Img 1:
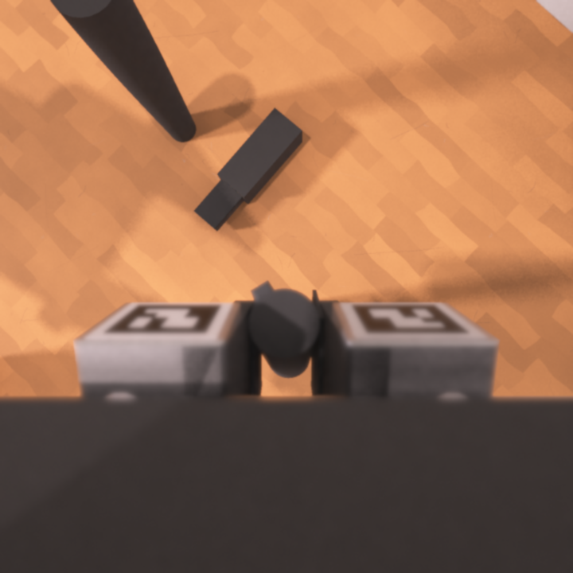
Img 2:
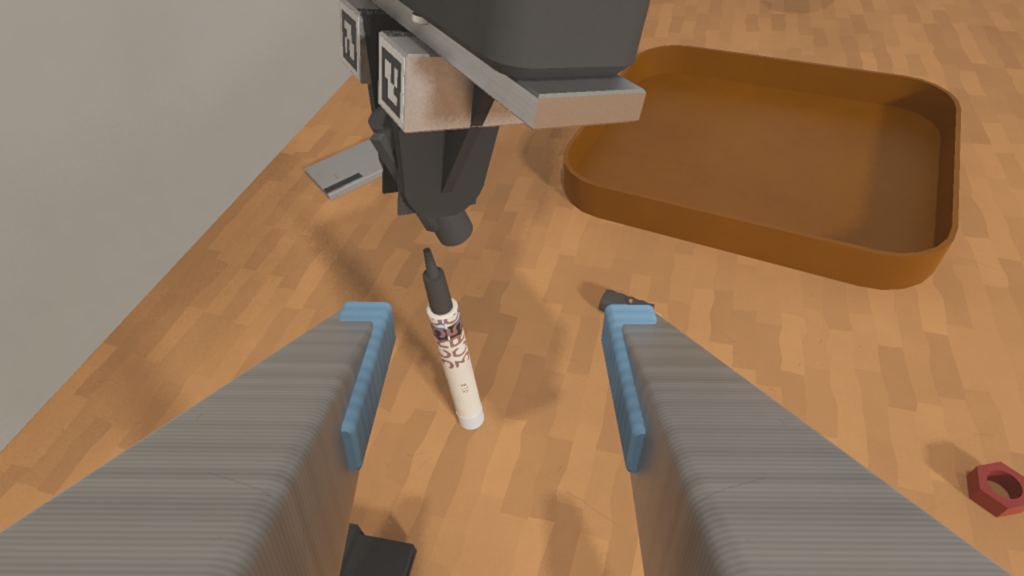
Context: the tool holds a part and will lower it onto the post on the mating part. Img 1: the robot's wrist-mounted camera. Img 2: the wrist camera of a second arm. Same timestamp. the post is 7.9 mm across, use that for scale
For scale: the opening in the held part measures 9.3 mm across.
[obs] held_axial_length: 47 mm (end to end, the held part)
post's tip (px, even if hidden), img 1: (287, 316)
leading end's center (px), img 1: (288, 356)
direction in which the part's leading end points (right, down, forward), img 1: [0.02, 0.28, 0.96]
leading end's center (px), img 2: (456, 232)
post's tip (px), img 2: (426, 250)
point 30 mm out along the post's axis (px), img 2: (405, 171)
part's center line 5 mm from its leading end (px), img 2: (450, 222)
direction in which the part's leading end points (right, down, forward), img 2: [0.29, 0.59, 0.75]
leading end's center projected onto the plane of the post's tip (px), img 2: (456, 236)
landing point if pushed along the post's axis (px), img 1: (289, 355)
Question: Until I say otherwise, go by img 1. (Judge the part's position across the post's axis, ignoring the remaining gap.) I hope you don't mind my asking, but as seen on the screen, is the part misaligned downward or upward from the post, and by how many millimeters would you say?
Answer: Downward, 10.7 mm
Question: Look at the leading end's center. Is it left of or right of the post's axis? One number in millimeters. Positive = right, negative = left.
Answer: 0.5
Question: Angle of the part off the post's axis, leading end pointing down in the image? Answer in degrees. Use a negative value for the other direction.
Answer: 13
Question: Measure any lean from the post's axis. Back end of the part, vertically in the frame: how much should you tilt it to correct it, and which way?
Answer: 13°, down
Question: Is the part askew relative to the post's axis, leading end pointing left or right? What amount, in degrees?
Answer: 1° left
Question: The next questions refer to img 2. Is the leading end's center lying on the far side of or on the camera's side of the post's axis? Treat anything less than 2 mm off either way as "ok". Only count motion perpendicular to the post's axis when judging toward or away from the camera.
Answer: far side
